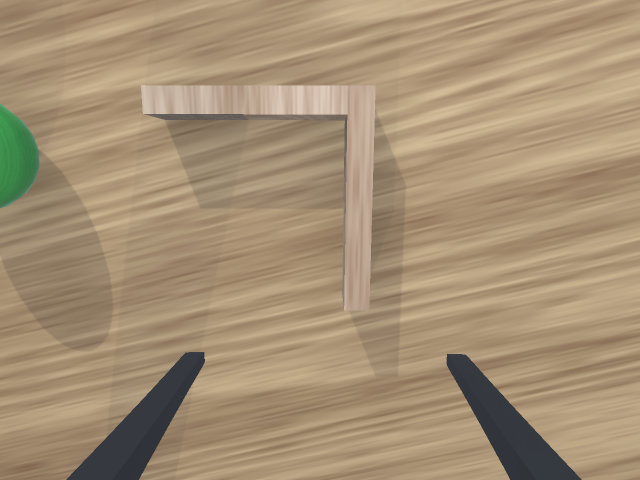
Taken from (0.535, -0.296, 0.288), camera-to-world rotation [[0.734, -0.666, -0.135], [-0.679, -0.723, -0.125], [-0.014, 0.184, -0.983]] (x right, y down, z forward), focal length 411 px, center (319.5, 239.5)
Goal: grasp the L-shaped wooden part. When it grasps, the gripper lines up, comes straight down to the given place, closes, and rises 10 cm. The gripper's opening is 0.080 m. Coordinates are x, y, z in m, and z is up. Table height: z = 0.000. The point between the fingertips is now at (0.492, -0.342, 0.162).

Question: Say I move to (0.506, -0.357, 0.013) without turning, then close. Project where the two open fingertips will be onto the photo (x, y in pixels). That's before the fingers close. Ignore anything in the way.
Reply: (297, 258) and (414, 259)

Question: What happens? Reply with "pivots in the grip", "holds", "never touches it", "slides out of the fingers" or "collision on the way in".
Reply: holds

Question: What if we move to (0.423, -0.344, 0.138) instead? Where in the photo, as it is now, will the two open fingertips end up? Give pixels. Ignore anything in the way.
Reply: (108, 438) and (302, 440)

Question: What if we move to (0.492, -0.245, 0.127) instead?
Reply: (53, 143) and (259, 143)

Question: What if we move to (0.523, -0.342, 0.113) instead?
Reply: (287, 259) and (469, 260)

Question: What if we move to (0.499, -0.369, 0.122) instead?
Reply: (288, 346) and (474, 348)
